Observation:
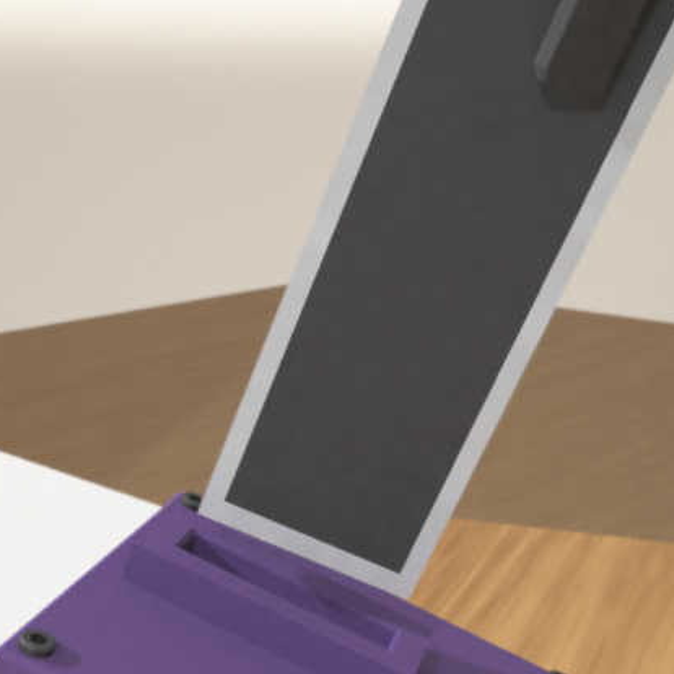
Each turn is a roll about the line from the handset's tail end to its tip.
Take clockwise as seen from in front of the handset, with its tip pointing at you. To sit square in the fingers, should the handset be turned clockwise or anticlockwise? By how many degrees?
clockwise, 27°
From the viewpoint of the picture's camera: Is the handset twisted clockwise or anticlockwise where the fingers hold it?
clockwise
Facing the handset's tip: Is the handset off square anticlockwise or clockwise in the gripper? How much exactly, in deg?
anticlockwise, 27°
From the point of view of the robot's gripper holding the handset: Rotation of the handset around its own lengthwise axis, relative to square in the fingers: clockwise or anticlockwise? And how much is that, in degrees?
clockwise, 27°
